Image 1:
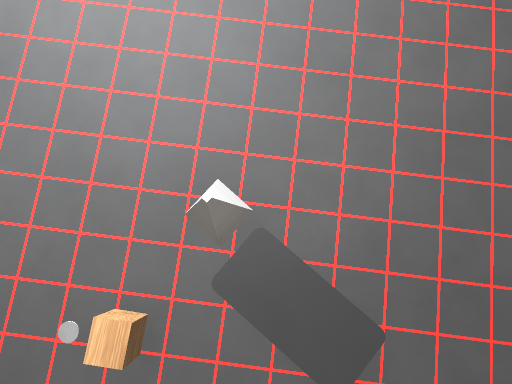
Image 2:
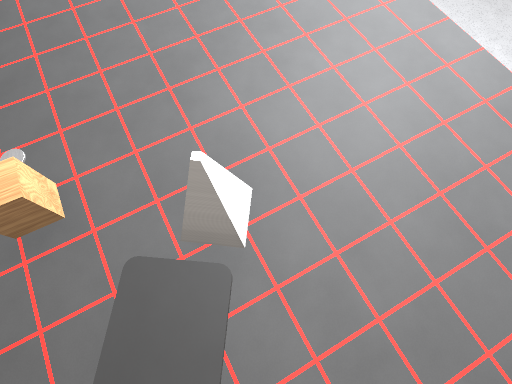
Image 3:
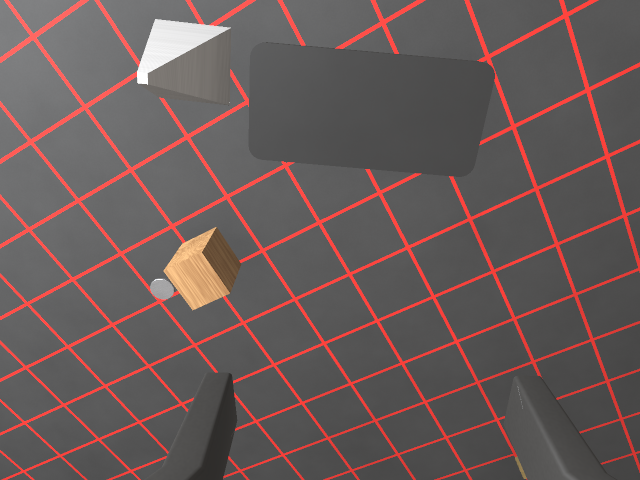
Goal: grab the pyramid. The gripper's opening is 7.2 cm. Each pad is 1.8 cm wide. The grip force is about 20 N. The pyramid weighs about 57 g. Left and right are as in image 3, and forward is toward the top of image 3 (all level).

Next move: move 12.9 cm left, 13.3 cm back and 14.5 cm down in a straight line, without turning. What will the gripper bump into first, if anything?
Nothing
